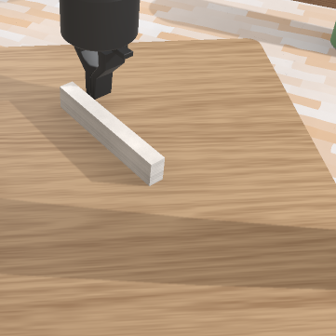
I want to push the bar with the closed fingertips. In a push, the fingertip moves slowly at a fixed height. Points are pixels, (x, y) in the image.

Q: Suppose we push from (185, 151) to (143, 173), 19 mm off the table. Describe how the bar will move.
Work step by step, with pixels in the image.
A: In the image, it goes mostly left.
The center of mass is at (108, 130).
The push's line passes below the center of mass.
Pushing left, below the center of mass, turns it clockwise.
Answer: It slides, and turns clockwise by about 20° (seen from above).
